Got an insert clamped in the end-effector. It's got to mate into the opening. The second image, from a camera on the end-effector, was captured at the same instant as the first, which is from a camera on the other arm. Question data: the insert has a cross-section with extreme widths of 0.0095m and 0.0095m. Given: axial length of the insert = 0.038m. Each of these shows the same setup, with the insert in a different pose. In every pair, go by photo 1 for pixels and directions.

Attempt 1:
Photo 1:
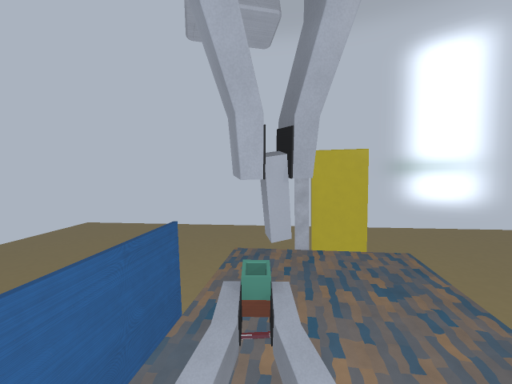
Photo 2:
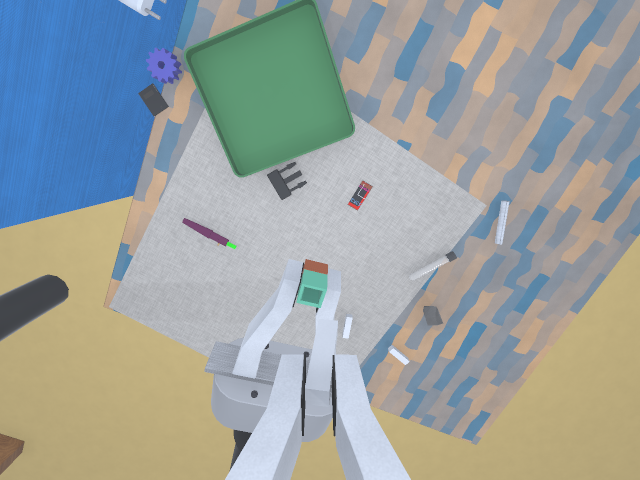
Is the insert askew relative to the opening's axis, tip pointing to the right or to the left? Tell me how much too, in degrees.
6° right
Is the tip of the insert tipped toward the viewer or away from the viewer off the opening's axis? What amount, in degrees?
0°
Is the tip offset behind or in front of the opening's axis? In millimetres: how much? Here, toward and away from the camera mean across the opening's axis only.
0.5 mm in front
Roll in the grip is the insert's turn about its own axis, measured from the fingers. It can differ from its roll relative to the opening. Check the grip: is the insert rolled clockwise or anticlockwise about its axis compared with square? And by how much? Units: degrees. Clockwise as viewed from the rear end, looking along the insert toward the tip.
0°
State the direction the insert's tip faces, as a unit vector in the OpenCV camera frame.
[0.10, 0.94, 0.32]

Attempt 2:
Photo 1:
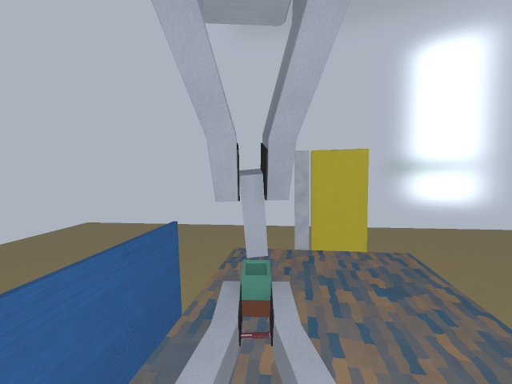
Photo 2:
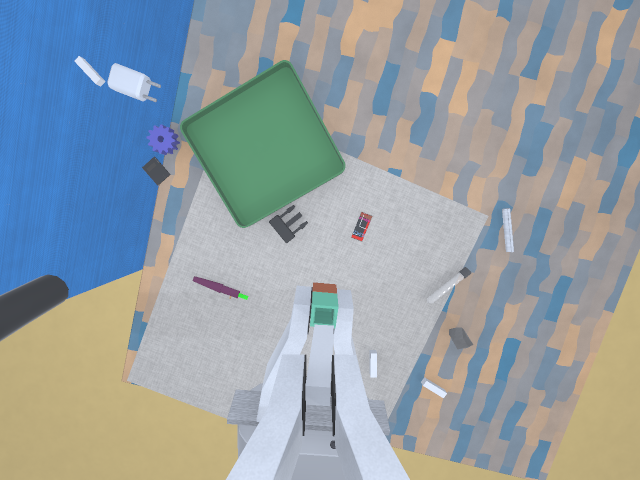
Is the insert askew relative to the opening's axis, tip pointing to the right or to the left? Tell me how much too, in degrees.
4° right
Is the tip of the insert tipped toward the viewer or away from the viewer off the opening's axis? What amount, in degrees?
0°
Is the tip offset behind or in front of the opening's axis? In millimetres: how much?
2.0 mm in front
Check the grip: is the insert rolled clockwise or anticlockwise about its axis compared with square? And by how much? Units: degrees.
0°
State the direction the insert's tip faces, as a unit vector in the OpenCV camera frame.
[0.07, 0.95, 0.32]

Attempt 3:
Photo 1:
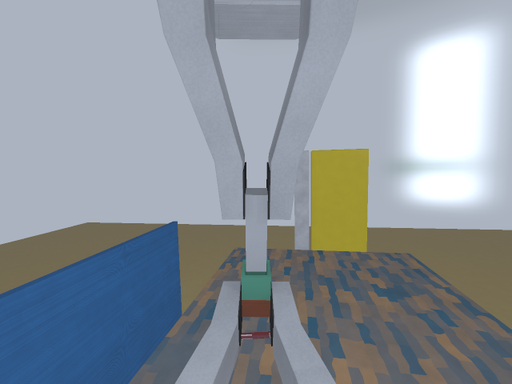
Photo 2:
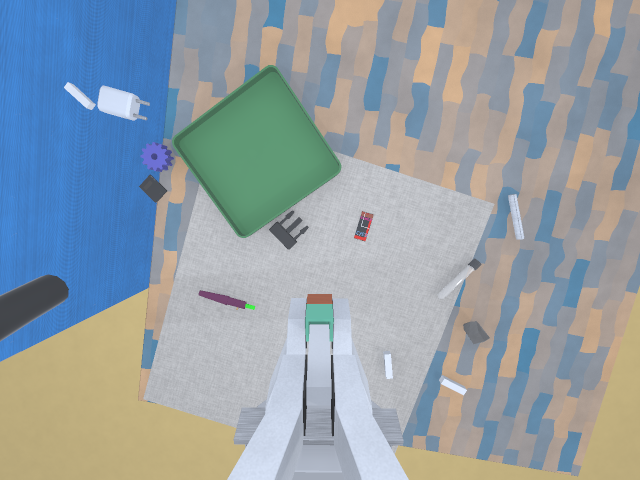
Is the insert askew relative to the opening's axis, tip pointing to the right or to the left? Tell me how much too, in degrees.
0°
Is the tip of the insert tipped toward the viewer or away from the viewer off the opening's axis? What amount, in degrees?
0°
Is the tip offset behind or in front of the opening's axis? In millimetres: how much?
0.0 mm
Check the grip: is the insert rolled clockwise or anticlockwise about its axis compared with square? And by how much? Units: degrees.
0°
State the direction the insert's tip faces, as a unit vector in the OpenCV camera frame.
[0.00, 0.95, 0.32]

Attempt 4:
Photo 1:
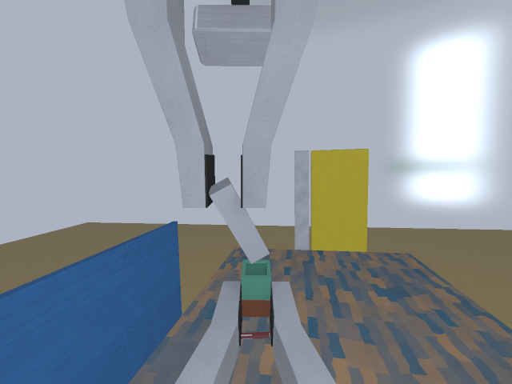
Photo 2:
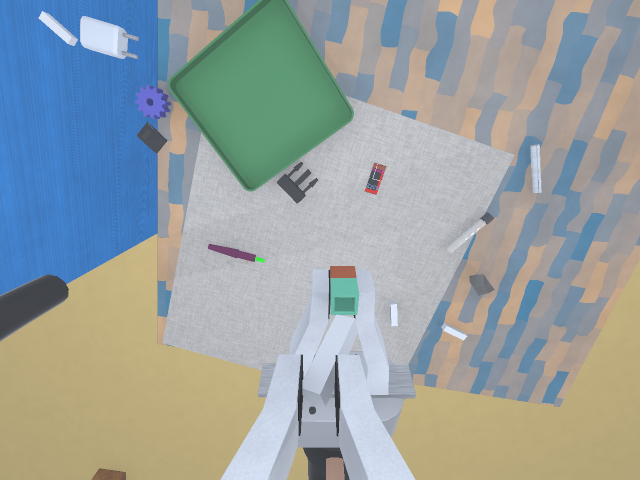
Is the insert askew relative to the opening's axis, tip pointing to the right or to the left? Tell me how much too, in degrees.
25° right
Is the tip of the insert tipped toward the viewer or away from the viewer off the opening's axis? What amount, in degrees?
8° away
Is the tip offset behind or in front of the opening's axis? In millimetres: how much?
2.0 mm in front
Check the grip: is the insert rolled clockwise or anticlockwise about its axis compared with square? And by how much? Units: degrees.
16° anticlockwise
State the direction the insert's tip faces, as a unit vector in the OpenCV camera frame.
[0.42, 0.81, 0.41]

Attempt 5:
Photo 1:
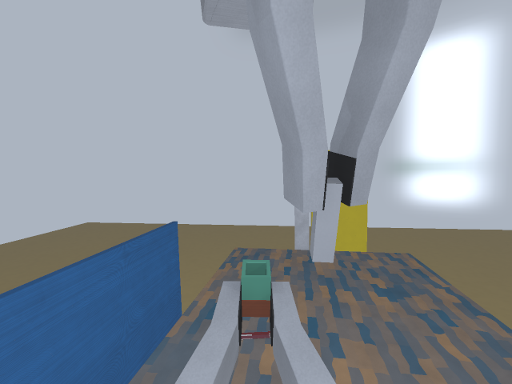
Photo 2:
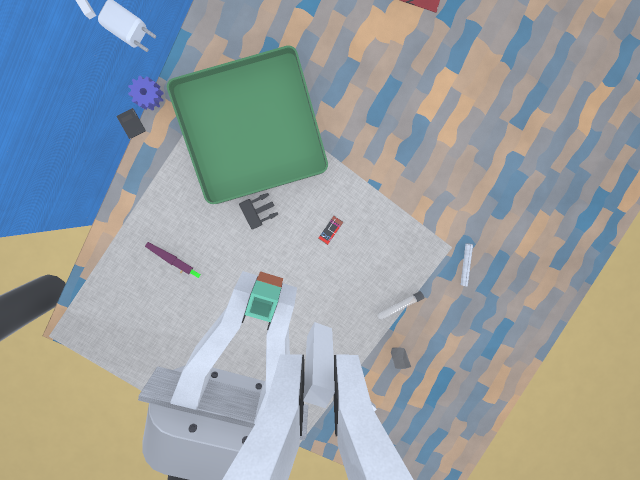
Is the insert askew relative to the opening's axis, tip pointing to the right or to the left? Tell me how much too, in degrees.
0°
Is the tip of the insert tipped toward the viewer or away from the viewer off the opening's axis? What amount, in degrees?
0°
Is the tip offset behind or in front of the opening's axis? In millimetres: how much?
5.2 mm behind
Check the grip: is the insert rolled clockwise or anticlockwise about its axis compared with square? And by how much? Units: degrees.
23° clockwise
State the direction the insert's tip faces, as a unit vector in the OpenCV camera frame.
[0.00, 0.95, 0.32]
